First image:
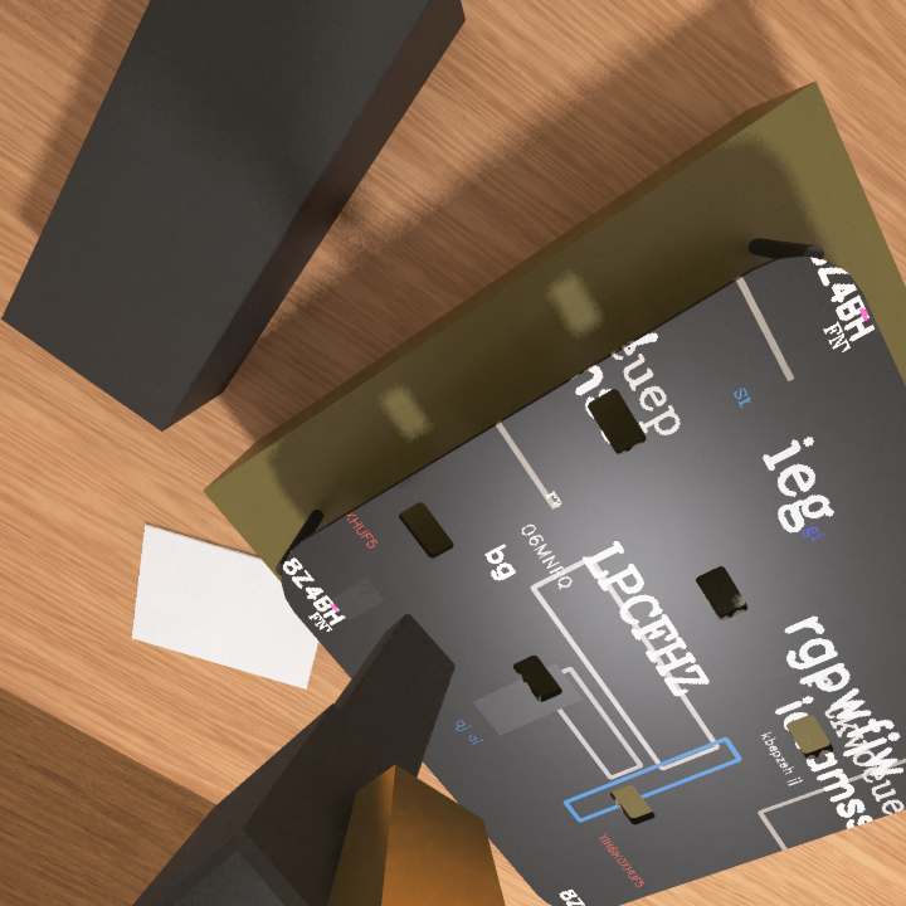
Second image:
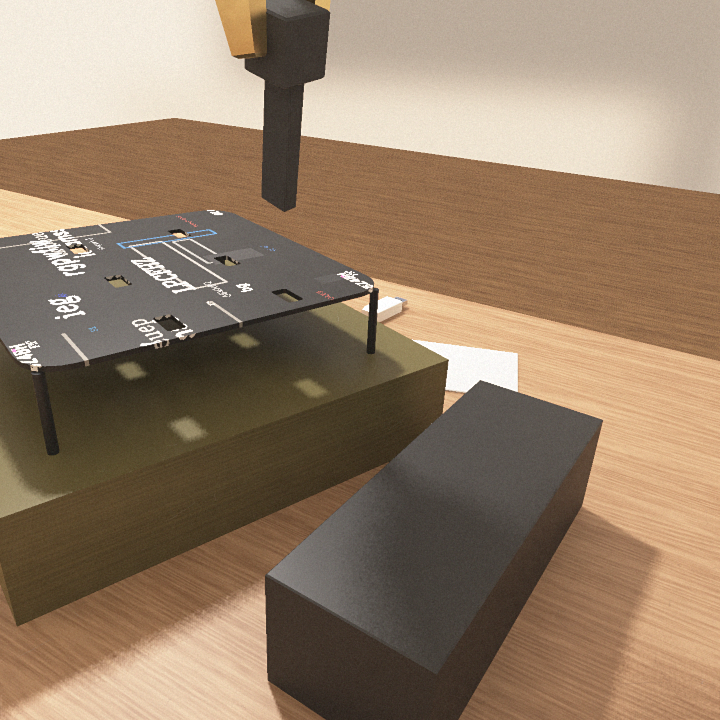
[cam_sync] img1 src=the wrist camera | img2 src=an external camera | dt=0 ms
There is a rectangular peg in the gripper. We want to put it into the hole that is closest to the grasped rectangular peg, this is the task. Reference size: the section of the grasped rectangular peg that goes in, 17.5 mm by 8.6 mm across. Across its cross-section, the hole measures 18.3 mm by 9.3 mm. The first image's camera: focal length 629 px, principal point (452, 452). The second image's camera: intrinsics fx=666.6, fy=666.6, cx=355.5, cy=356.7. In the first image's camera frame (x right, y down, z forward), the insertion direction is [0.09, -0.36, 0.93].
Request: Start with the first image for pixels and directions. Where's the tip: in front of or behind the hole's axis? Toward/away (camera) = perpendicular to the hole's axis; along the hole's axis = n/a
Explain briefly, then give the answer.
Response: The first image: tip at (420, 649), hole at (426, 530)
The second image: tip at (278, 202), hole at (287, 295)
Let g be the gap along the axis, d the offset away from the first image's camera, and s the offset to the right in the first image
s ≈ 5.6 mm
In the first image it looks 27.8 mm out along the axis: 0.49 g + 0.87 d - 0.03 s = 27.8
In the second image it looks 46.2 mm out along the axis: 0.93 g + 0.36 d + 0.09 s = 46.2
Solving: g = 46.9 mm, d = 5.7 mm
So: Behind
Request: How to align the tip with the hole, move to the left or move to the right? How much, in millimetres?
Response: 5.6 mm left
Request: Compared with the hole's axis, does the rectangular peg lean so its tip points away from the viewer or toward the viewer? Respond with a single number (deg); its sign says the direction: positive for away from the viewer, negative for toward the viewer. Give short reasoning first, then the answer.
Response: Tip at (420, 649)
50 mm back along its center line: (360, 765)
If it were straight, that would be at (379, 845)
The difference has a component of 60.2 px toward the viewer
At about 4.33 px/mm, that's 60.2 / 4.33 = 13.9 mm
Its tail end leans asin(13.9 / 50) = 16° that way, so its tip points away from the viewer
So: 16
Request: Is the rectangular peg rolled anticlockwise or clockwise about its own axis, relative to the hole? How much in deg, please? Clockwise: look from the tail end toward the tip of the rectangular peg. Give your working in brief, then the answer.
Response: Across its tip, its midline runs from (397, 624) to (443, 675)
Matched to the hole, that would run from (402, 620) to (438, 678)
So it's rolled about 11° anticlockwise
So: 11° anticlockwise
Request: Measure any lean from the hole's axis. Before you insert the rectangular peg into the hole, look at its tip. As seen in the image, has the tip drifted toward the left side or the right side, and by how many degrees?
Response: The right side, 7 degrees
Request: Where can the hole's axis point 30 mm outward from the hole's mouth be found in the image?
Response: (412, 585)
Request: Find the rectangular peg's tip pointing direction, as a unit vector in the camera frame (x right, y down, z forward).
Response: [0.14, -0.07, 0.99]
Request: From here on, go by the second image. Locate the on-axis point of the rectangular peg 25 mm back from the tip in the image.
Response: (280, 156)
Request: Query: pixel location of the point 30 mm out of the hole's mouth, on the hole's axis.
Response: (286, 239)
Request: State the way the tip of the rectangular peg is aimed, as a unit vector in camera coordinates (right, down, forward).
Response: [-0.12, 0.71, 0.69]
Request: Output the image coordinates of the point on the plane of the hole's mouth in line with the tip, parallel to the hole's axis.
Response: (279, 290)
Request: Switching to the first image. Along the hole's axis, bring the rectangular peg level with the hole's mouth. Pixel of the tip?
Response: (440, 550)
